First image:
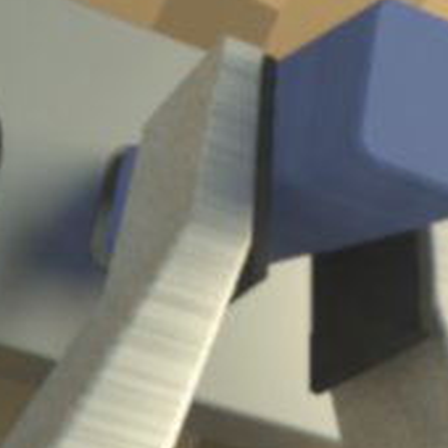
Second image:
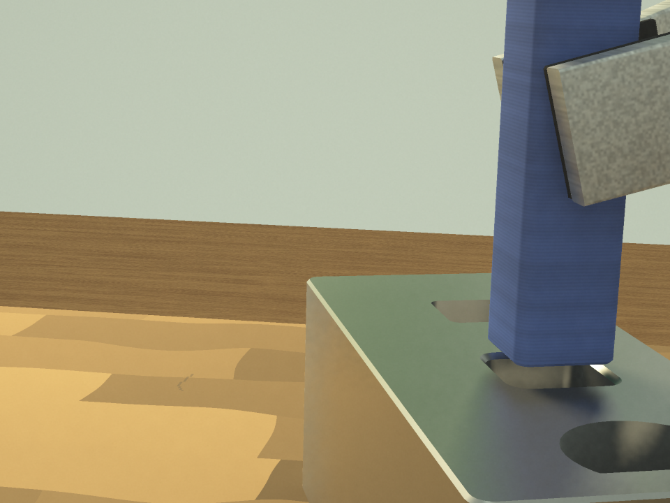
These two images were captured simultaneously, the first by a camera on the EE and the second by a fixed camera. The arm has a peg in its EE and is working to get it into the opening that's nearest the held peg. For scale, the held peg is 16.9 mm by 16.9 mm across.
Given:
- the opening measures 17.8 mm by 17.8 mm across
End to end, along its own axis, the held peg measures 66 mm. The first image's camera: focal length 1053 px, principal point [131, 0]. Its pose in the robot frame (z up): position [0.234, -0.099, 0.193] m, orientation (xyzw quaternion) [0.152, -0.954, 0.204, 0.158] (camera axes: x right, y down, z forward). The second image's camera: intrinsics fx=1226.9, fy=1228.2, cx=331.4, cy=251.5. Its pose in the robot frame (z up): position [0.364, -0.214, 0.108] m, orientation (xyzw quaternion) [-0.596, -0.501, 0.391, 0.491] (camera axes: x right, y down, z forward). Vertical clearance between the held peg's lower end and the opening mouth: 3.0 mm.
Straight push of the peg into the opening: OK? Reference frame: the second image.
Yes. It's lined up and straight, so push it straight in.

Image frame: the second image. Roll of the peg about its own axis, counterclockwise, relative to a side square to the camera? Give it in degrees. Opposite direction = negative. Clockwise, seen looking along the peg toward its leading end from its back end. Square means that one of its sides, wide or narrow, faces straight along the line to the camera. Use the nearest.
22
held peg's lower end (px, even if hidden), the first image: [165, 214]
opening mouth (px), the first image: [157, 220]
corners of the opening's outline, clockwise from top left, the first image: [117, 145], [221, 182], [198, 296], [88, 260]
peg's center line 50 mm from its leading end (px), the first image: [349, 138]
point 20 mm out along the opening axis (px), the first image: [215, 196]
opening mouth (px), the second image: [549, 368]
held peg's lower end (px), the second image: [548, 351]
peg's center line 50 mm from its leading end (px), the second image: [569, 43]
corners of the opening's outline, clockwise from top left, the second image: [481, 354], [579, 351], [621, 383], [516, 387]
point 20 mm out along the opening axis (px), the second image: [556, 250]
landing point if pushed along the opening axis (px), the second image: [547, 368]
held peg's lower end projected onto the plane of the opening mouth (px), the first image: [157, 218]
